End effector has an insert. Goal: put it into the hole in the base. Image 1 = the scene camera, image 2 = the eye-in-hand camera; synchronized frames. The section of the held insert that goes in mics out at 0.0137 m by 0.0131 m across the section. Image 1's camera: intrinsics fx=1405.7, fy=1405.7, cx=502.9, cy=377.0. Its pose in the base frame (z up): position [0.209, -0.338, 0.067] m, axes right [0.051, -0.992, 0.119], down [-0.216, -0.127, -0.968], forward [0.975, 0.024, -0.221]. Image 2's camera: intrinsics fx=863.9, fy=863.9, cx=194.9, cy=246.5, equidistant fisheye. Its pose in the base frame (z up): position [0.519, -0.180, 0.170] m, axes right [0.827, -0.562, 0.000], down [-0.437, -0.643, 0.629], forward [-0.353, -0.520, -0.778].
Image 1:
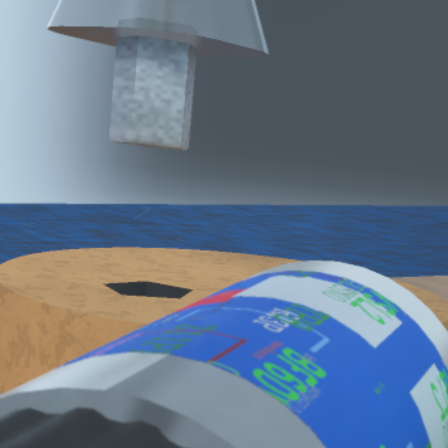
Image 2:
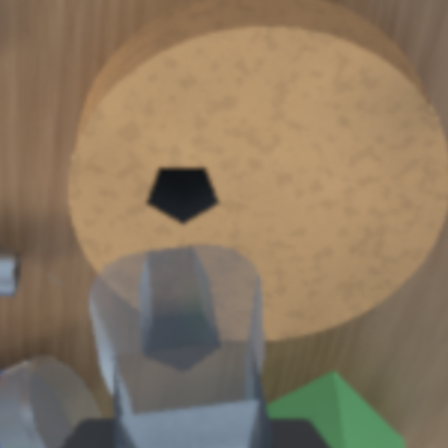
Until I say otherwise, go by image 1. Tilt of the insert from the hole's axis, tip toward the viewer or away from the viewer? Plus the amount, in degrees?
Toward, 7°
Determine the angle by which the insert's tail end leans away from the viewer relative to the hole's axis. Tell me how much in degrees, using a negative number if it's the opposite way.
7
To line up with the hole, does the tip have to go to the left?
No
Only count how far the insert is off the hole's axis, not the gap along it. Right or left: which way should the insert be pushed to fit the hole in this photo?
It should be pushed to the right.
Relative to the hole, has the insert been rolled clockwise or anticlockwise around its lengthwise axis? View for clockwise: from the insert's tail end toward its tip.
Anticlockwise
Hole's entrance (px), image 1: (149, 289)
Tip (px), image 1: (150, 145)
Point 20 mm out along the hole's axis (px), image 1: (156, 178)
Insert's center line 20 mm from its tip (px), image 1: (160, 29)
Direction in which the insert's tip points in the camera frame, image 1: [-0.11, 0.99, 0.10]
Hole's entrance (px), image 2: (182, 193)
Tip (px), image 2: (172, 271)
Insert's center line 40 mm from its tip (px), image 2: (190, 420)
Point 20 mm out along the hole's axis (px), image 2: (181, 252)
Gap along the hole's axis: 26 mm
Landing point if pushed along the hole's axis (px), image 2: (174, 193)
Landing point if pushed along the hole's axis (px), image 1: (141, 290)
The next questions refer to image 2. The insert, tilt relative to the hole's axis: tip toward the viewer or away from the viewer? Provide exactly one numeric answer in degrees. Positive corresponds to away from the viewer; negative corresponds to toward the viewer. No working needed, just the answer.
5
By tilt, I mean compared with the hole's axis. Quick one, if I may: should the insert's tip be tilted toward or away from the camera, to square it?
Toward
